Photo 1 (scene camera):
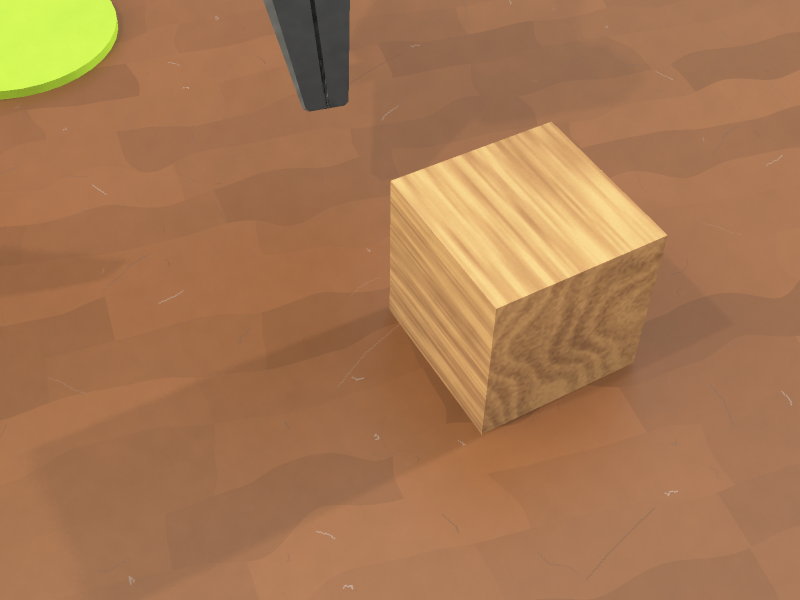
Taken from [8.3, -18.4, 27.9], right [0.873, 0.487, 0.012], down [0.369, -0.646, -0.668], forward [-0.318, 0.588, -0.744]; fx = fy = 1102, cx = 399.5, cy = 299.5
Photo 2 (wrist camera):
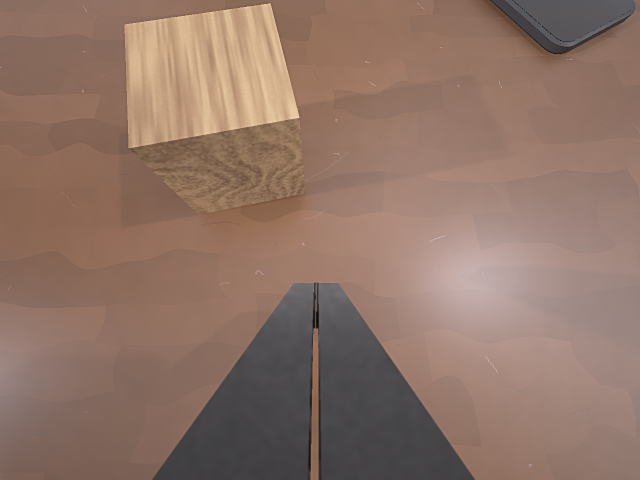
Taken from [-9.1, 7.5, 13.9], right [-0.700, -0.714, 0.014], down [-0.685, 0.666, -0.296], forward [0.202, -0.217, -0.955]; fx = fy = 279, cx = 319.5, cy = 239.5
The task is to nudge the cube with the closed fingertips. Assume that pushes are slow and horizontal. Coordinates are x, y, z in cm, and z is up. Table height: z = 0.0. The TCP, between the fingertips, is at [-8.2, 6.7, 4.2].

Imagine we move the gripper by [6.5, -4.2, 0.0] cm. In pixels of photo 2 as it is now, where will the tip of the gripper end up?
[279, 109]

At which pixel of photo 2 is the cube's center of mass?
[229, 122]

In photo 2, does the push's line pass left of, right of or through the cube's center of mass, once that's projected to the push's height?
Right of it

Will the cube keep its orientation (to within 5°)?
No.

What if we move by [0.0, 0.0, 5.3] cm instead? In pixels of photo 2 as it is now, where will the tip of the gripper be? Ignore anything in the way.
[316, 249]

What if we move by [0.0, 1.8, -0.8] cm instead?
[280, 328]
